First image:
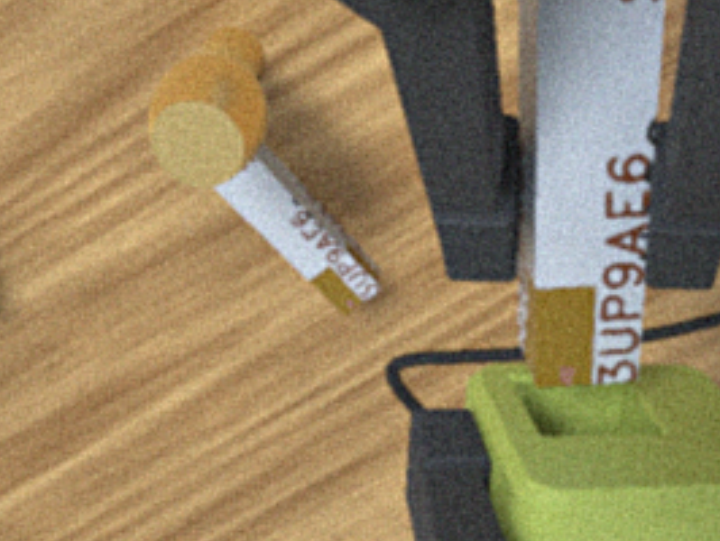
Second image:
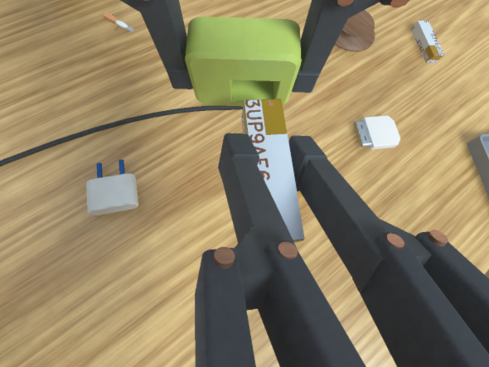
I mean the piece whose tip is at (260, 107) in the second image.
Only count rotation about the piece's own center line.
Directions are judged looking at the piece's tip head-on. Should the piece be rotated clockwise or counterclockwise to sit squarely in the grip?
Counterclockwise
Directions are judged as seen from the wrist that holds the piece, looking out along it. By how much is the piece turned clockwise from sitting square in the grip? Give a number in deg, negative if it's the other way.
-13
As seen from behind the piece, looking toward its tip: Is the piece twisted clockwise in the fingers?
No
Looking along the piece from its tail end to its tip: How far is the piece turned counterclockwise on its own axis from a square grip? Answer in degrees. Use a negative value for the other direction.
+13
